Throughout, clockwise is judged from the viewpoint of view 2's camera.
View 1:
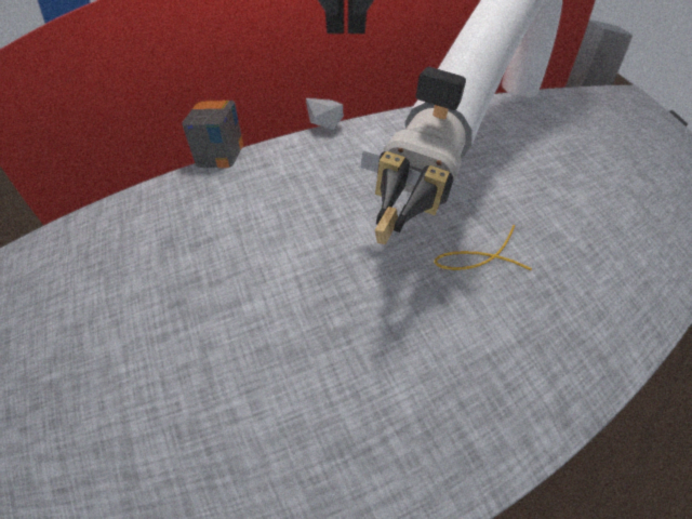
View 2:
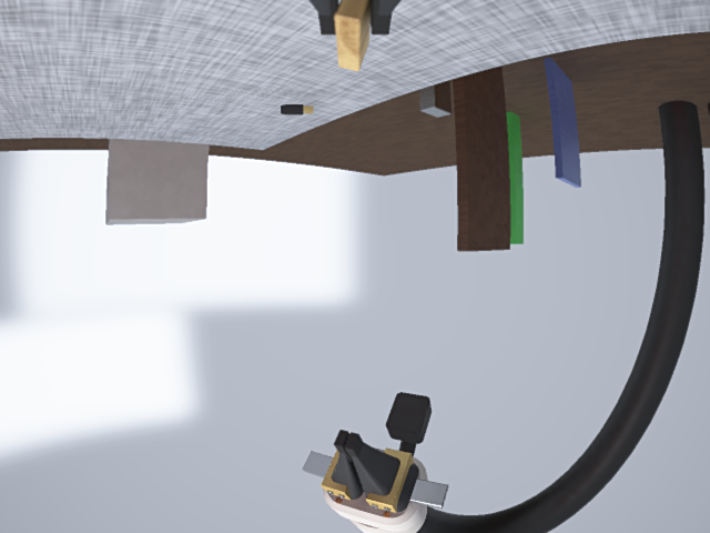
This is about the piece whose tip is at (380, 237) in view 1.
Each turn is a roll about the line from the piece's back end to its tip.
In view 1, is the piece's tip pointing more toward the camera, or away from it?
Toward
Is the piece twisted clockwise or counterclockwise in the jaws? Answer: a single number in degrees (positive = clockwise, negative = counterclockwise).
16
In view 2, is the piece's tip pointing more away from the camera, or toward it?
Away
